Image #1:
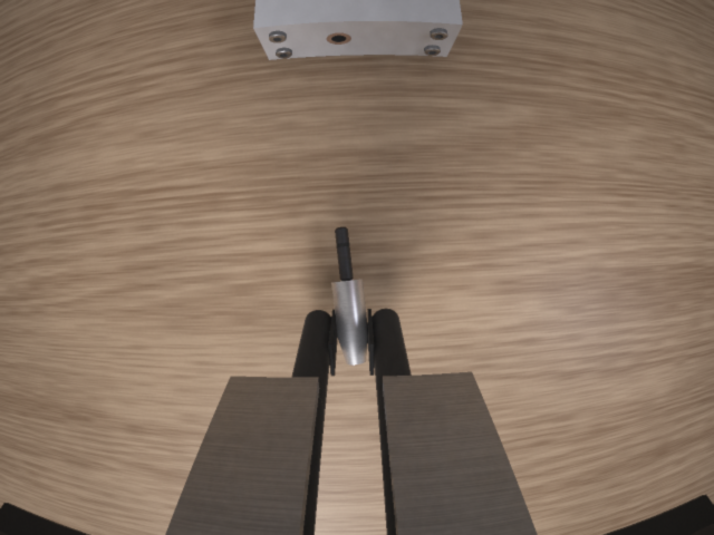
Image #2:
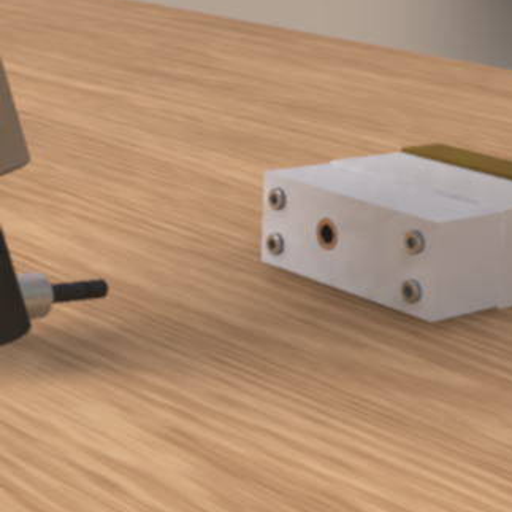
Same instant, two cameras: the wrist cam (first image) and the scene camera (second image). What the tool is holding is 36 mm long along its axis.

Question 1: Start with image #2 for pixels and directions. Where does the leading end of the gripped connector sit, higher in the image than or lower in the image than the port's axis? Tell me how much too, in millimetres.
lower, 3.1 mm

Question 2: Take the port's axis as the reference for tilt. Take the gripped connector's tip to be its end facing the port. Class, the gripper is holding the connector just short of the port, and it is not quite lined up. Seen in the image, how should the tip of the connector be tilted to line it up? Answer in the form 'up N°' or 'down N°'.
up 3.3°

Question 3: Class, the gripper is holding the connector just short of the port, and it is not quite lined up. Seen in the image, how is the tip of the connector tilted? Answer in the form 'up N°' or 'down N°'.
down 3.3°

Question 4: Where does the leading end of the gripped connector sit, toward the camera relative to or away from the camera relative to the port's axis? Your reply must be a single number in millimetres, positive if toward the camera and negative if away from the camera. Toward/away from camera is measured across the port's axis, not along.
-1.4

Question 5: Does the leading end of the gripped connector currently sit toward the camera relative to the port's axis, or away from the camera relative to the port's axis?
away

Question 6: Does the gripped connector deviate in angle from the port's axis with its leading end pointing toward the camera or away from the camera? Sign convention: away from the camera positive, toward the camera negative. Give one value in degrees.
6.5
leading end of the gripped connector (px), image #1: (341, 227)
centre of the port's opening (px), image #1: (338, 38)
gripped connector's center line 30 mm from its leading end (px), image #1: (353, 341)
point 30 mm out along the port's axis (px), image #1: (340, 139)
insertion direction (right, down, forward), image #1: [-0.02, -1.00, -0.07]
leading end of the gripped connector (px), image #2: (104, 288)
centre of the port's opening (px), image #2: (327, 234)
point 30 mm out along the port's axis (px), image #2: (208, 253)
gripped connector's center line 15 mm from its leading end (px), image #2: (33, 295)
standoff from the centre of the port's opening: 52.8 mm
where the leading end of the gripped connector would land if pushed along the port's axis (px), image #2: (325, 249)
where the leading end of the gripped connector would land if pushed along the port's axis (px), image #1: (338, 44)
